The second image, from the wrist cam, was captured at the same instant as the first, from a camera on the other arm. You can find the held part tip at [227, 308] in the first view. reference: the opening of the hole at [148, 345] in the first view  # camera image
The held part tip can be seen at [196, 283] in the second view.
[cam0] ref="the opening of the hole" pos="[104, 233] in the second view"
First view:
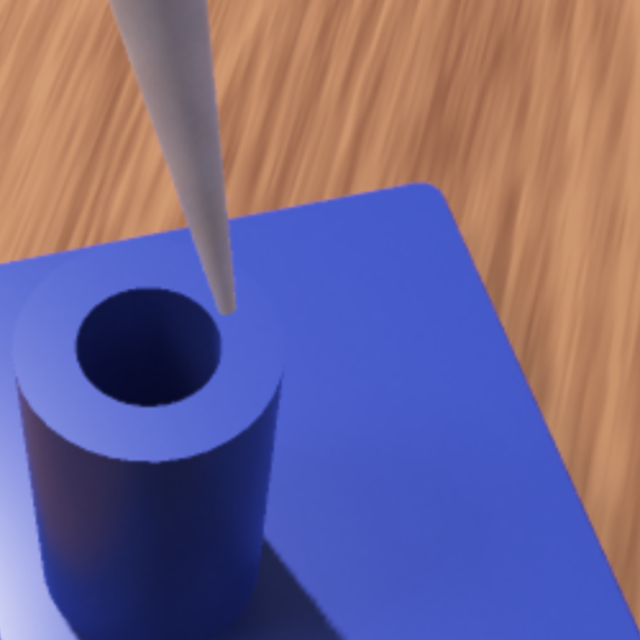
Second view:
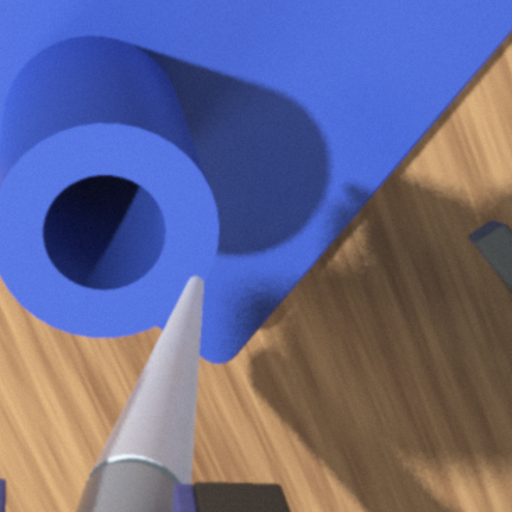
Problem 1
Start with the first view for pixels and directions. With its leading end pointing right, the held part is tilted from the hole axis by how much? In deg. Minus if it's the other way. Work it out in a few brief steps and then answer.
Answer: Leading end at [227, 308]
30 mm back along its center line: [168, 40]
If it were straight, that would be at [242, 68]
The difference has a component of 74.8 px left
At about 12.78 px/mm, that's 74.8 / 12.78 = 5.9 mm
Its tail end leans asin(5.9 / 30) = 11° that way, so its leading end points right
Answer: 11

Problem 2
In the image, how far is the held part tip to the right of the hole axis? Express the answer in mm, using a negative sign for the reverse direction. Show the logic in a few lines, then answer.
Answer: Leading end at [227, 308], hole at [148, 345]
Gap along the axis ≈ 14.6 mm
Pushed straight in, it lands at [221, 395]
Its miss has a component of 74.1 px right
Scale that way ≈ 9.61 px/mm
Offset = 74.1 / 9.61 = 7.7 mm
Answer: 7.7

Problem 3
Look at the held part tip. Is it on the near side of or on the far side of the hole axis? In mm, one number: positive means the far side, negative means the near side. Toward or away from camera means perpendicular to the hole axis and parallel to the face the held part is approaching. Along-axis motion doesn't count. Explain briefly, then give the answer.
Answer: The first view: leading end at [227, 308], hole at [148, 345]
The second view: leading end at [196, 283], hole at [104, 233]
Let g be the gap along the axis, d the offset away from the first view's camera, and s the offset to the right in the first view
s ≈ 7.7 mm
In the first view it looks 3.5 mm out along the axis: 0.59 g + 0.81 d - 0.03 s = 3.5
In the second view it looks 6.7 mm out along the axis: 0.38 g - 0.8 d - 0.47 s = 6.7
Solving: g = 14.5 mm, d = -6.0 mm
Answer: -6.0

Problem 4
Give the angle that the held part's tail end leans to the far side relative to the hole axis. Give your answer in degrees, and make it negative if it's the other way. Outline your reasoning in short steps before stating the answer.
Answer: If it were straight, the held part would be seen about 38° from end-on
It's seen about 45° from end-on
Its tail end leans 45 - 38 = 7° to the far side, so its leading end points to the near side
Answer: 7
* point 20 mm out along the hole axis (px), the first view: [147, 218]
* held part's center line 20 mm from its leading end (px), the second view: [172, 370]
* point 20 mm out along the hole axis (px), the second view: [112, 303]
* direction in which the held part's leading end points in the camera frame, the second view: [0.25, -0.25, 0.93]
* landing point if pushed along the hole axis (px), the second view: [182, 234]

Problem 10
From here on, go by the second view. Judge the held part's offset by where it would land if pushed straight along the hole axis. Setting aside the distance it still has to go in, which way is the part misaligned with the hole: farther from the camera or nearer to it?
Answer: Farther

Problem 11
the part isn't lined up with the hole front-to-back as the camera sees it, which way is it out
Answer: back, away from the camera
